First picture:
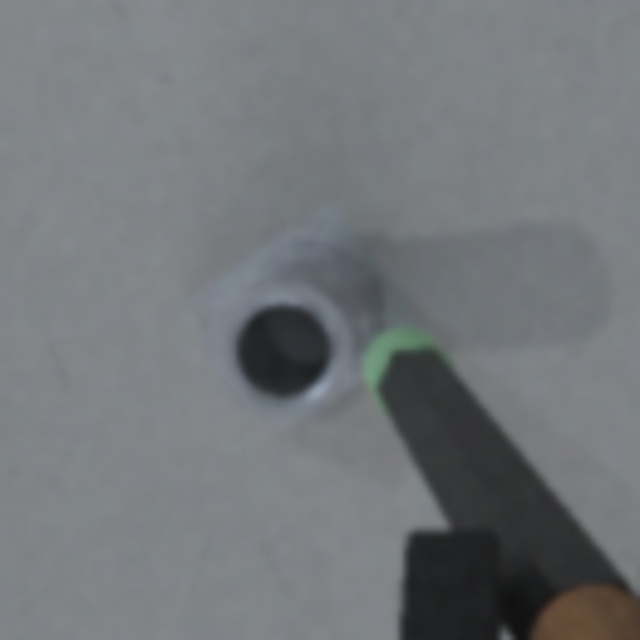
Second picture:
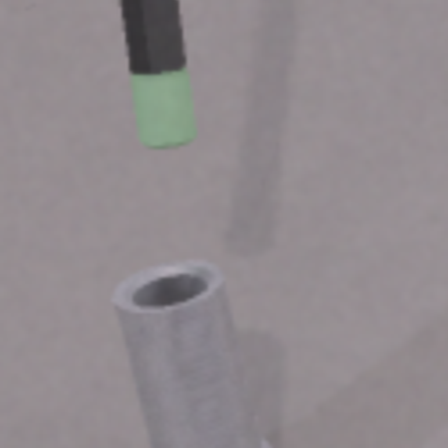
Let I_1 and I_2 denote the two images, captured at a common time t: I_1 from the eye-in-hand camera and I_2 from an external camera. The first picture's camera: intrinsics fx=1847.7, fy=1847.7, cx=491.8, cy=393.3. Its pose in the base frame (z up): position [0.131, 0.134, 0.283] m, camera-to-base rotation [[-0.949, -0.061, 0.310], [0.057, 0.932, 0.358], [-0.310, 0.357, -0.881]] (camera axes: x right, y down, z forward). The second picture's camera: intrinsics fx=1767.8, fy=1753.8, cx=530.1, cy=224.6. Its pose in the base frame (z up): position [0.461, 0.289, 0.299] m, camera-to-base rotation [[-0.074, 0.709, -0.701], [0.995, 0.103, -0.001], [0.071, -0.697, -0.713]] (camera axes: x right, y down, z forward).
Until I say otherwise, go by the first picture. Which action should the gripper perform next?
Swing the held pencil's tail end 9 degrees left, pivoting on its leading end. Move the held pencil 18 mm left. Then slide it straight in.
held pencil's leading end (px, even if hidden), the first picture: (403, 366)
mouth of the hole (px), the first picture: (282, 352)
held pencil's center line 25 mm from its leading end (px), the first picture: (427, 400)
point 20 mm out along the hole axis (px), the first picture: (267, 371)
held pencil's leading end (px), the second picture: (168, 142)
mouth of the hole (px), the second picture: (168, 285)
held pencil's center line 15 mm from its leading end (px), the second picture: (158, 65)
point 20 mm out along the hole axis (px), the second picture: (145, 189)
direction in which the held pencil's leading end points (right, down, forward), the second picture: [0.07, 0.95, 0.30]
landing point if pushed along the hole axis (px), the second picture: (191, 241)
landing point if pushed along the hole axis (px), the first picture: (409, 345)
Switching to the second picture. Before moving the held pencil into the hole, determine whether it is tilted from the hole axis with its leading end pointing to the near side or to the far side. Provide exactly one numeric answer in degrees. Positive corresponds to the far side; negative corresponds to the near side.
-8
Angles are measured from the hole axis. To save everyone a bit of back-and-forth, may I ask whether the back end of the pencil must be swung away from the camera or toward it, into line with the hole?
Toward
